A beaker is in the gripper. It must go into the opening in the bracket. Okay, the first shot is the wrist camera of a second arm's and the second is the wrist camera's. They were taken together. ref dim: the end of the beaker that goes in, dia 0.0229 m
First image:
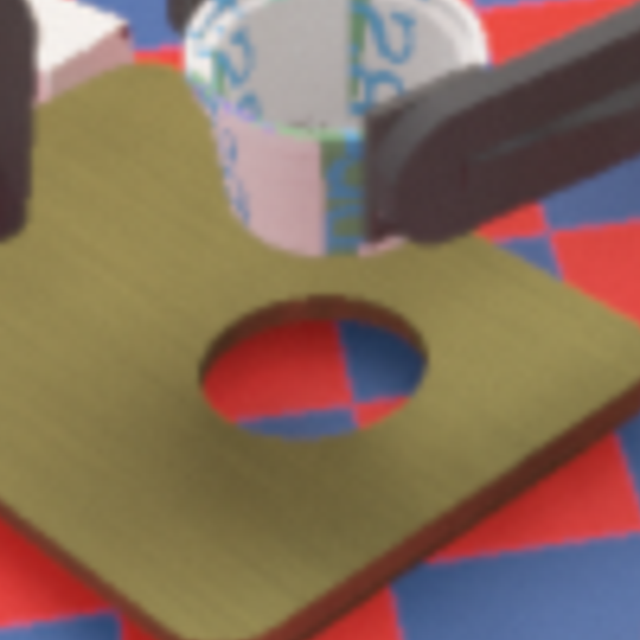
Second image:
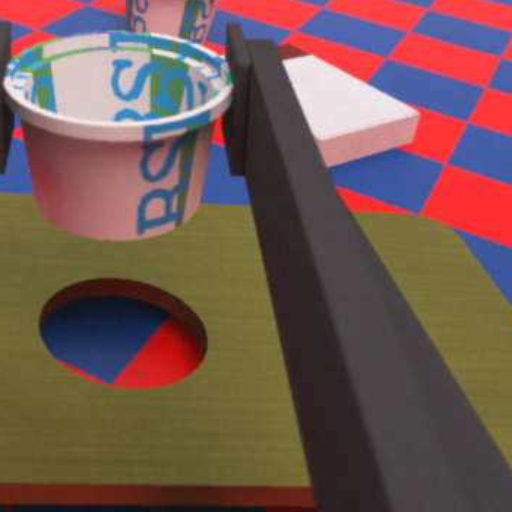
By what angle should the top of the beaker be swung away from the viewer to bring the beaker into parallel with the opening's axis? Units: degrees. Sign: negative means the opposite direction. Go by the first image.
6
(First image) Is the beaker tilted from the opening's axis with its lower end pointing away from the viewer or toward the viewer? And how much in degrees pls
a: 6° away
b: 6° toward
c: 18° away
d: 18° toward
a
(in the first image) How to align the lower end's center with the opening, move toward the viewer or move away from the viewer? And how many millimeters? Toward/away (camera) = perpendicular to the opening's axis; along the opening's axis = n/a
Away, 2 mm
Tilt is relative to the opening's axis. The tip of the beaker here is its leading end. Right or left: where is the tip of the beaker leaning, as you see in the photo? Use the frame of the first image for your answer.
left
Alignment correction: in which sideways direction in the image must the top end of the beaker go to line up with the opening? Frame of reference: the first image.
Left
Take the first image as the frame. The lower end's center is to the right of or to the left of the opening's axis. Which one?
Right
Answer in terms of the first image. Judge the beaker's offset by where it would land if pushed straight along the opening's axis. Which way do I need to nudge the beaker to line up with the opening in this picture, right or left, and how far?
Left, 4 mm
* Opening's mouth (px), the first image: (313, 363)
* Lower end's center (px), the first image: (336, 186)
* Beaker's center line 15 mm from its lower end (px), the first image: (335, 72)
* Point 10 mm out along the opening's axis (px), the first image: (305, 292)
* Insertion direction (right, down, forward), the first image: [0.04, 0.81, 0.58]
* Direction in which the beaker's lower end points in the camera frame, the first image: [-0.04, 0.75, 0.66]
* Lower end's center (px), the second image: (117, 194)
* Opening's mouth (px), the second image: (123, 329)
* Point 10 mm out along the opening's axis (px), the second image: (132, 274)
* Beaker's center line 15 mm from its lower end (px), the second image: (118, 96)
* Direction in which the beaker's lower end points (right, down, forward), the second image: [0.00, 0.91, 0.41]
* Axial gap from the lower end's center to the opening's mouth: 25 mm
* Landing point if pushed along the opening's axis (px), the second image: (96, 337)
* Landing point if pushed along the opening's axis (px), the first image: (354, 371)
